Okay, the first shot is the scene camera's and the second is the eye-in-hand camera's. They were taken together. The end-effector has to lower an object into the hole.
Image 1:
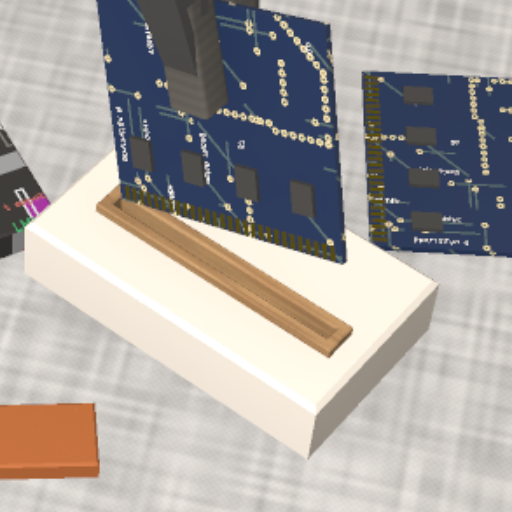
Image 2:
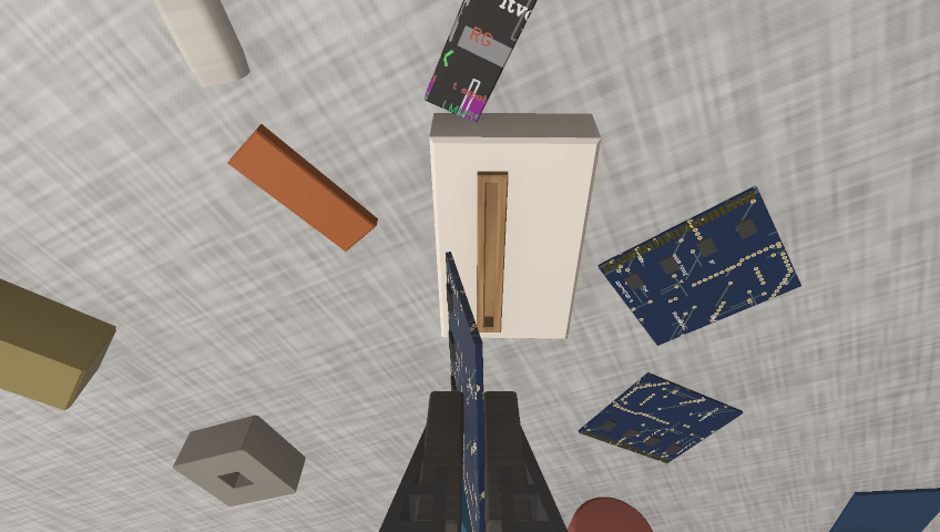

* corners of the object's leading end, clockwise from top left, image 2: (445, 254), (451, 254), (458, 423), (453, 423)
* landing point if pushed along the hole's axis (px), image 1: (220, 312)
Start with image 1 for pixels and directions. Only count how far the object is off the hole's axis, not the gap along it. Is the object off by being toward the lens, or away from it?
Toward the lens, 14.0 mm.
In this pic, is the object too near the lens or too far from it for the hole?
Too near
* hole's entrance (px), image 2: (490, 264)
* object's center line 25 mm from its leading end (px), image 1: (219, 124)
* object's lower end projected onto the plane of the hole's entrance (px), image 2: (456, 282)
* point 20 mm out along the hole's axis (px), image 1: (228, 205)
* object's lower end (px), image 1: (230, 229)
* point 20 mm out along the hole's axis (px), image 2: (491, 306)
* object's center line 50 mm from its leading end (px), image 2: (478, 459)
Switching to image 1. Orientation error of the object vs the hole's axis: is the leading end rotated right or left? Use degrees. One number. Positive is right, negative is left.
11
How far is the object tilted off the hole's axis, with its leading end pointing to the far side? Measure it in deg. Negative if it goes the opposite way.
-19
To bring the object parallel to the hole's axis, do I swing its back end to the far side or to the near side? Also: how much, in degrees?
near side, 19°
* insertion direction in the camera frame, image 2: [0.02, -0.64, 0.77]
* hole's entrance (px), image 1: (221, 263)
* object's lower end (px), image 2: (452, 344)
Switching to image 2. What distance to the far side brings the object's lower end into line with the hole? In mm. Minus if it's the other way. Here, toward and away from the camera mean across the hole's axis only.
-8.4
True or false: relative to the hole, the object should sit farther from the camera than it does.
False
